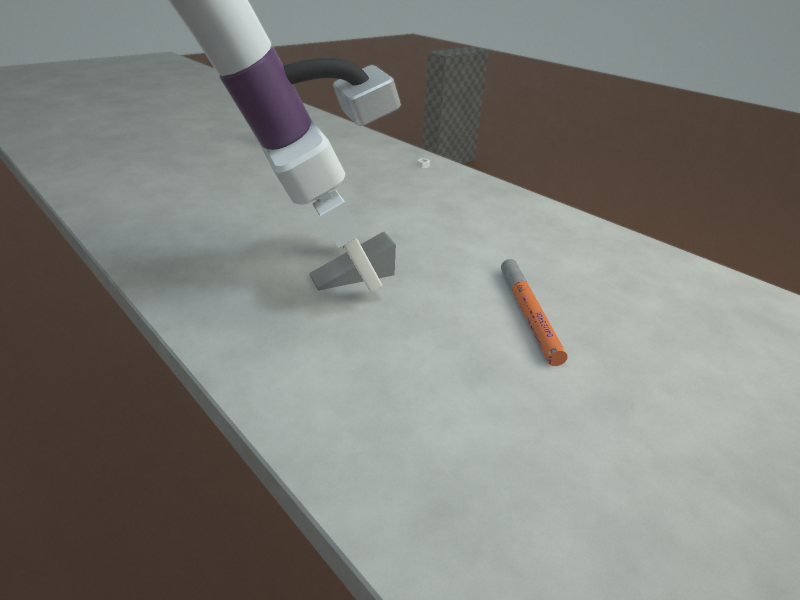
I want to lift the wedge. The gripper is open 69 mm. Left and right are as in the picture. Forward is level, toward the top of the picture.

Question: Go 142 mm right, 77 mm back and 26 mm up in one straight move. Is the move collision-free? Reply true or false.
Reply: false
